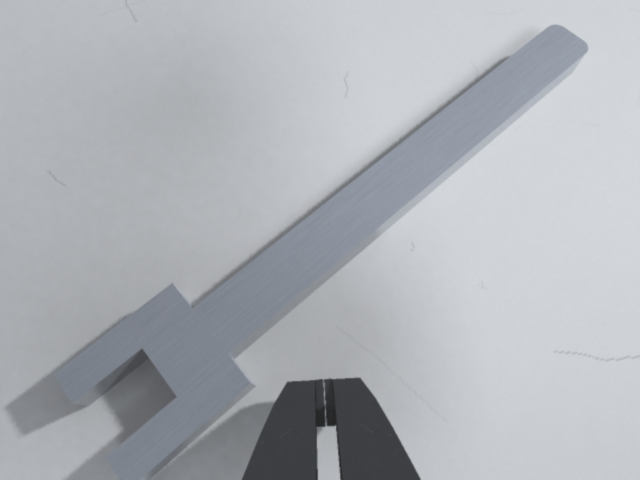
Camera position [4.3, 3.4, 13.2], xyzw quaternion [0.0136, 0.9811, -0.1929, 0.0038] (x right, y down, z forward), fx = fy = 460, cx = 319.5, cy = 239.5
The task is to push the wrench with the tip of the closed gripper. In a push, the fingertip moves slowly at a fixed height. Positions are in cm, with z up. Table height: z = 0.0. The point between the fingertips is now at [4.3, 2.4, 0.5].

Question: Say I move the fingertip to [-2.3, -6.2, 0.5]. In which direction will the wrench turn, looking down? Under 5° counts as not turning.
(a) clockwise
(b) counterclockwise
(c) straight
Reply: c

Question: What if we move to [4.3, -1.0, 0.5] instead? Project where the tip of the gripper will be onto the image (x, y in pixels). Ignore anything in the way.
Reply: [320, 265]
